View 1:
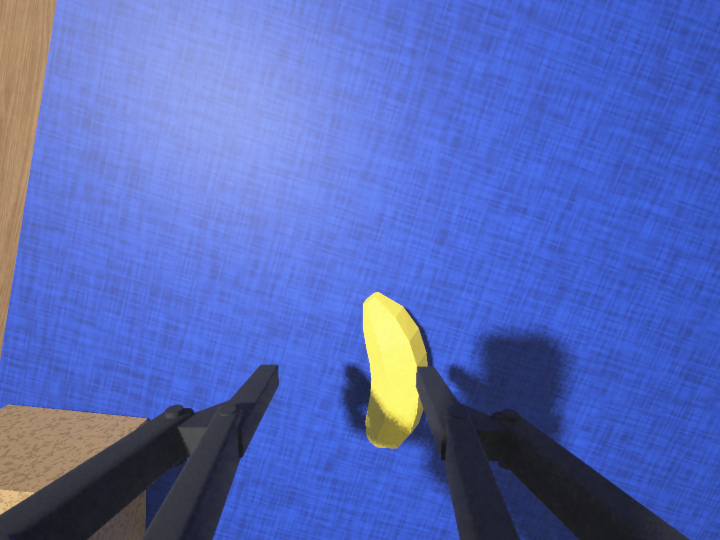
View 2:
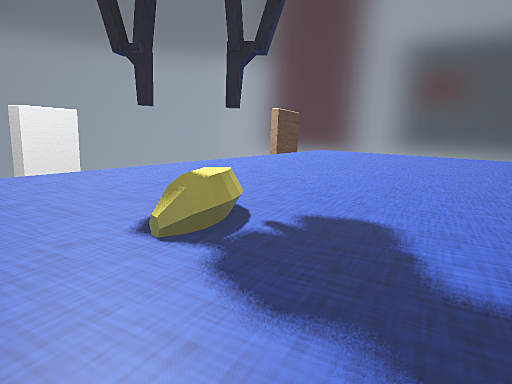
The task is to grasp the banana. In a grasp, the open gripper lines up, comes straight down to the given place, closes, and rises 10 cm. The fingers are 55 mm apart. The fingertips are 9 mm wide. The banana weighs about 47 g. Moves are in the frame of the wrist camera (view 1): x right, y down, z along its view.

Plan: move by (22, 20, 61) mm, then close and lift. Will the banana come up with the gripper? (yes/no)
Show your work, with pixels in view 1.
Open fingertips: (342, 374) and (435, 375)
Their height above the table: 8 mm
Way in: clear.
The fingers overlap it by 20 mm from their tips.
Width at the pads: 33 mm
Once gripped, the pads press on it head-on.
Weight: about 47 g
Center of mass: (394, 377), 3 mm horizontally from the middle of where it's gripped
The pads can hold that.
Answer: yes
